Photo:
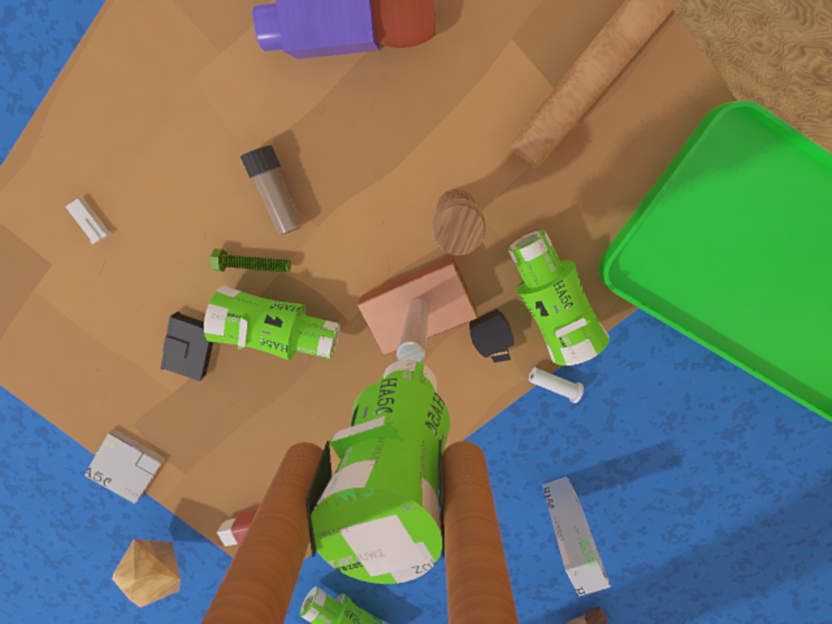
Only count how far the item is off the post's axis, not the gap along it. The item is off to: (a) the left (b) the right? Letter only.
b
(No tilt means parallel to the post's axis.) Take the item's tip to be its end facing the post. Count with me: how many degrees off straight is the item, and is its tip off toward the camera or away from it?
5 degrees, toward the camera.
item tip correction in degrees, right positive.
-2
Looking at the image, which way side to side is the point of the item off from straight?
Right
